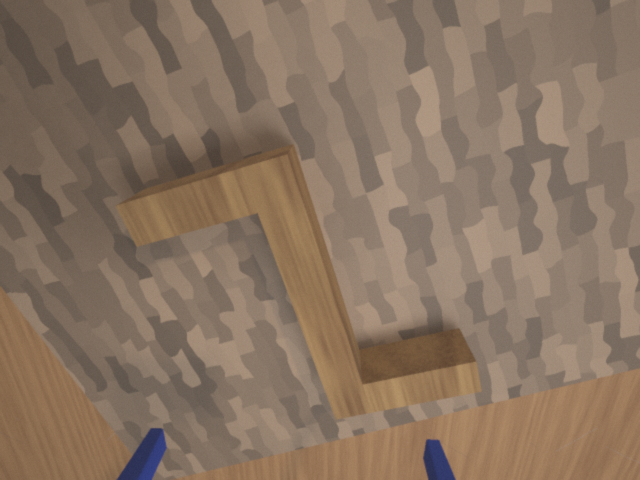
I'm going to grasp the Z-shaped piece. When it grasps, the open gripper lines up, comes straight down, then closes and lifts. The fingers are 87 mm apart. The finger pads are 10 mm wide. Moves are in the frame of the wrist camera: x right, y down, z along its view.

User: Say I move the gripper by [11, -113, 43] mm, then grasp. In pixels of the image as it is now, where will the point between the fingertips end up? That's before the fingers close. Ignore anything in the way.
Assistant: [325, 140]

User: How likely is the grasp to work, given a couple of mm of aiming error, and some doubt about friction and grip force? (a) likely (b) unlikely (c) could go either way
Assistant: b
